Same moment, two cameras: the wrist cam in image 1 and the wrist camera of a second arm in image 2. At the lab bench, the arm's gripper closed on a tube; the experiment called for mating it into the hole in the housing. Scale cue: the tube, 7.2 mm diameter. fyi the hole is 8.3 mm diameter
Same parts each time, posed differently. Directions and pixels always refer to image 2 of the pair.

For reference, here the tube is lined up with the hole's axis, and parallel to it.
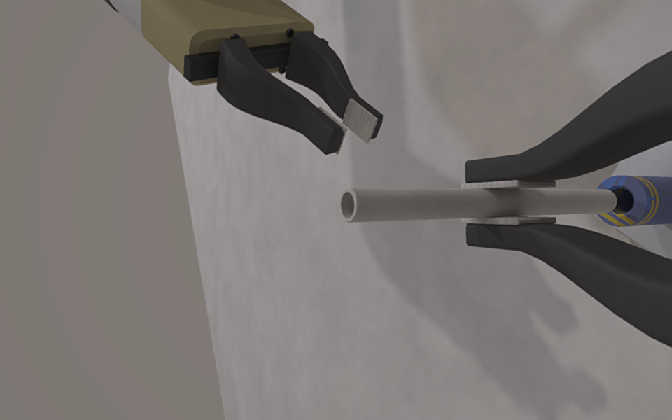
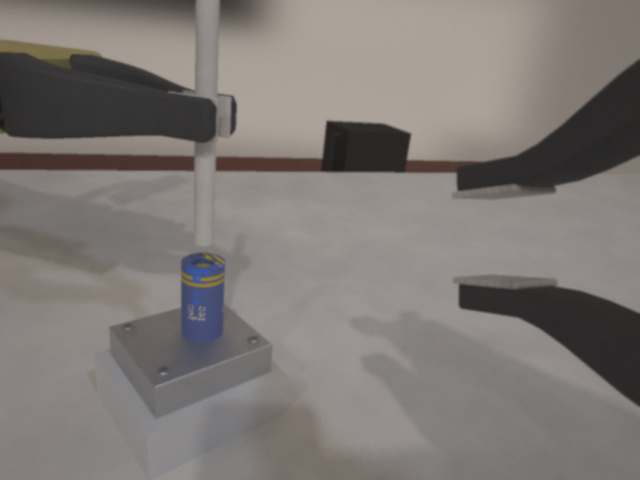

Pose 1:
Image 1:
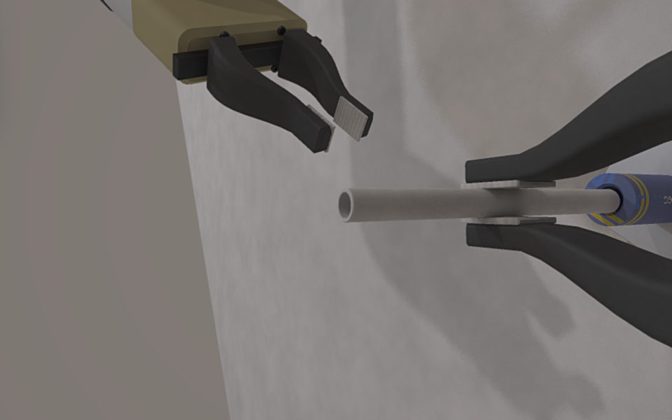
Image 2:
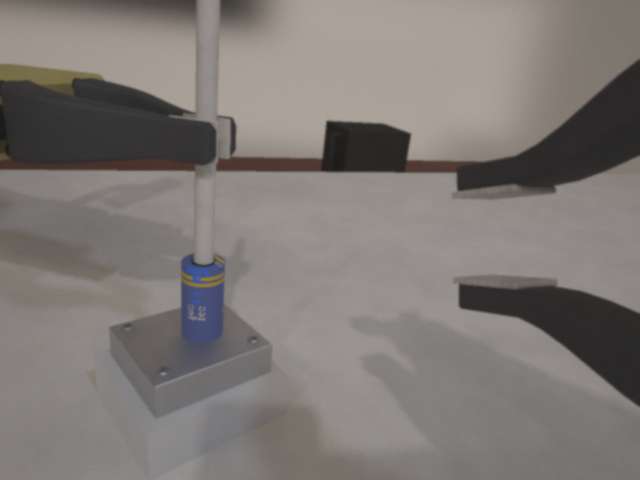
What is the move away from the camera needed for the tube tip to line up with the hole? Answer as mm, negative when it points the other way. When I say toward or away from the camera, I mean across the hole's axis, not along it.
0
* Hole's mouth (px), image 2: (203, 261)
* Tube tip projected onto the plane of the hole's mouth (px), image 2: (203, 260)
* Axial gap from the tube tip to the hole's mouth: 0 mm
